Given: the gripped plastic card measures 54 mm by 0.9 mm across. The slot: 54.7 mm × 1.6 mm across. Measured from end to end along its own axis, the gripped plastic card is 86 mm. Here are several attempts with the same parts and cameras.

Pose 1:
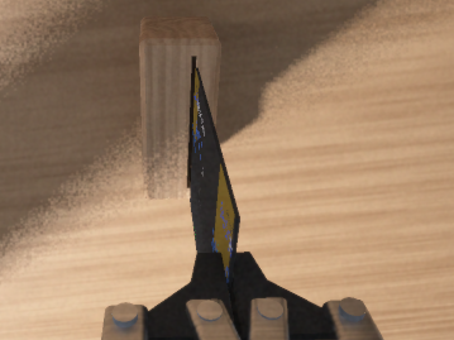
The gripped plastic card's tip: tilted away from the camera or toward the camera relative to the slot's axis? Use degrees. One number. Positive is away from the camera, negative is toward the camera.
0.0
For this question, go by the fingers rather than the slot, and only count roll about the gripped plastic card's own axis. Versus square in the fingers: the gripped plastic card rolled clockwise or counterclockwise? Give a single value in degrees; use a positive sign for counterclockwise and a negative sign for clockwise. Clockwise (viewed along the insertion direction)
0.0
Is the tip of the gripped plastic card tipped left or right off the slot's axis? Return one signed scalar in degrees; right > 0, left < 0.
0.0
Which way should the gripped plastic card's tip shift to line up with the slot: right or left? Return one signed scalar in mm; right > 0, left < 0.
0
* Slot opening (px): (191, 128)
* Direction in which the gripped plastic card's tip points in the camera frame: [-0.04, -0.59, 0.80]

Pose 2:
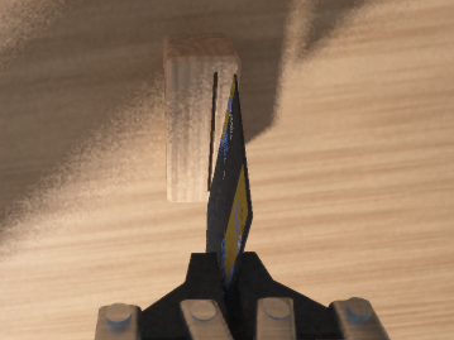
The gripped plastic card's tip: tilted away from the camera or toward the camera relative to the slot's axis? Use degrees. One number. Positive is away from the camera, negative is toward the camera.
3.6
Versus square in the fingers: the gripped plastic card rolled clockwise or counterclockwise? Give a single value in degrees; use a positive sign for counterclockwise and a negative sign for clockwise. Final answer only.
-6.4
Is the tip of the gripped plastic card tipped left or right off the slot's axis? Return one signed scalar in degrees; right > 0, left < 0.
6.4
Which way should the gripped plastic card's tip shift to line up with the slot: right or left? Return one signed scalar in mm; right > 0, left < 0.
-2
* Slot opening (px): (212, 137)
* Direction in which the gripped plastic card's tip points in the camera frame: [0.08, -0.57, 0.82]

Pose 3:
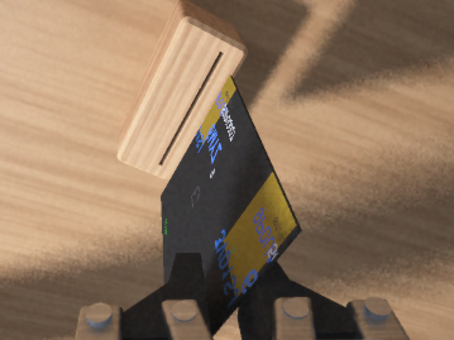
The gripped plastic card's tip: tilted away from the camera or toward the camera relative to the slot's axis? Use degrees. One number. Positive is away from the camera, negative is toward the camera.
-0.1
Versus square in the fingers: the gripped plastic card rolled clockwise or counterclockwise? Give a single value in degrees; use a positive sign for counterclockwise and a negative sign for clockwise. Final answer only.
-26.0
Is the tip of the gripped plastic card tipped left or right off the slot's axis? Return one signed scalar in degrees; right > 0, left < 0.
0.0
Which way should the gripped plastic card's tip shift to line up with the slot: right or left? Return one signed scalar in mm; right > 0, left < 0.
0
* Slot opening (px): (189, 113)
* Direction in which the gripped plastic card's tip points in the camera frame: [-0.04, -0.59, 0.80]

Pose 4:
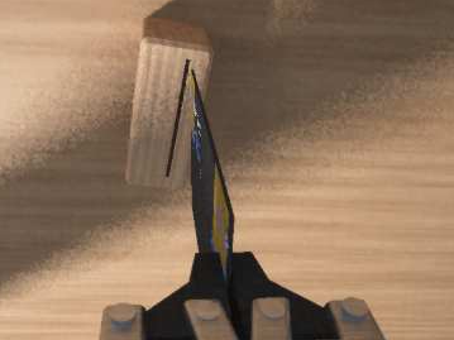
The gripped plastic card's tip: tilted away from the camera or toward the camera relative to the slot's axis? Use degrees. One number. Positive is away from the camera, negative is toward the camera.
0.3
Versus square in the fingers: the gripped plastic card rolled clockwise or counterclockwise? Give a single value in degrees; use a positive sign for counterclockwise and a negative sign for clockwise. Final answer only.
2.2
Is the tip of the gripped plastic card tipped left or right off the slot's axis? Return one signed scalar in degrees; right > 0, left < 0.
-0.3
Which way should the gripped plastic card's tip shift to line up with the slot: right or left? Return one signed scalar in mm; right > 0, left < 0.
-5
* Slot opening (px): (177, 123)
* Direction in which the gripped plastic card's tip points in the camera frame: [-0.05, -0.59, 0.81]

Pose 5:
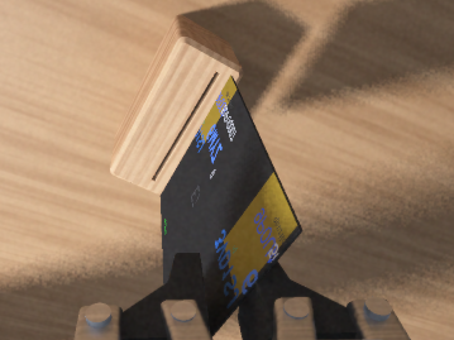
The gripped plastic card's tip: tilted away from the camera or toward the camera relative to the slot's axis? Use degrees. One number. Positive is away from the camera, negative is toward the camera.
0.5
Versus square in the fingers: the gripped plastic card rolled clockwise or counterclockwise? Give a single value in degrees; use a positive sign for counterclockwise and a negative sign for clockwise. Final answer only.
-26.5
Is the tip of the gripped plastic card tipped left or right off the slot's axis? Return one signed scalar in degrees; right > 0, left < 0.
-0.1
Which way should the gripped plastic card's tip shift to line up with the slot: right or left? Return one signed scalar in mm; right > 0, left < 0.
-3
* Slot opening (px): (183, 130)
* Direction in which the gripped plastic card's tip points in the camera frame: [-0.04, -0.59, 0.80]

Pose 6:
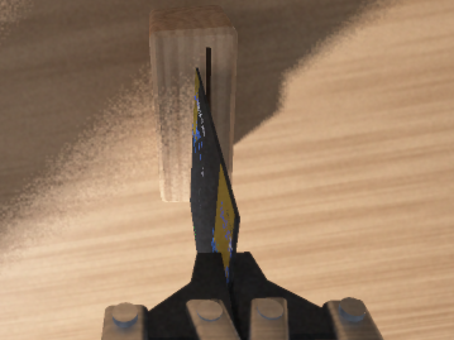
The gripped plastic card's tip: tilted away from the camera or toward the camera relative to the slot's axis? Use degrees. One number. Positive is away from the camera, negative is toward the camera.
0.0
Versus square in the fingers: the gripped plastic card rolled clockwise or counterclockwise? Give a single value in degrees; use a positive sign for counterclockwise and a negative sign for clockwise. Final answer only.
0.0
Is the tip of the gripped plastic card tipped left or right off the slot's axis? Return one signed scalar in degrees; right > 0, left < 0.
0.0
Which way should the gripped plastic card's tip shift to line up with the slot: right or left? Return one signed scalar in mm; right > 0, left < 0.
7
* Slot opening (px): (208, 125)
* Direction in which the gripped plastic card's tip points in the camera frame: [-0.04, -0.59, 0.80]

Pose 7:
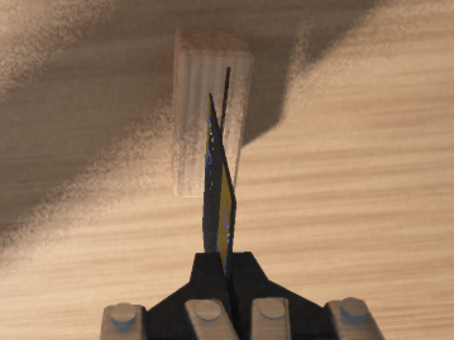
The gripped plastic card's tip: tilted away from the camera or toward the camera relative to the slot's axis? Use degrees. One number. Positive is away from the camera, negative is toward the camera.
8.0
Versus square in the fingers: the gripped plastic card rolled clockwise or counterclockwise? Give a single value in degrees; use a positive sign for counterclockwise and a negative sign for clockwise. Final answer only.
-0.2
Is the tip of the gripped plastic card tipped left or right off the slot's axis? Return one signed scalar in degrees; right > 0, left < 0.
1.5
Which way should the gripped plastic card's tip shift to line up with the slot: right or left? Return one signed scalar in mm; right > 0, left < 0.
9
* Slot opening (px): (221, 132)
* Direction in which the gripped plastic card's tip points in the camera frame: [0.02, -0.49, 0.87]

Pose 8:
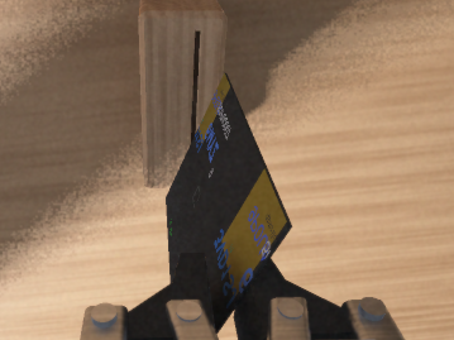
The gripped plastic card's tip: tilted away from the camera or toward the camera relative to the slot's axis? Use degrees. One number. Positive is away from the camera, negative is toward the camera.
0.0
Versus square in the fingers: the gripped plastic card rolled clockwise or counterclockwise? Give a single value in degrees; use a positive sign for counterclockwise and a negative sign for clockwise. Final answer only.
-21.5
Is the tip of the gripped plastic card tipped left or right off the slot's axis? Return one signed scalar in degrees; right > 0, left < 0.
0.0
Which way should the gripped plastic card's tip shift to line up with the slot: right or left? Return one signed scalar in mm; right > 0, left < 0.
2
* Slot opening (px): (194, 110)
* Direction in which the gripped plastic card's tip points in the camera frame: [-0.04, -0.59, 0.80]
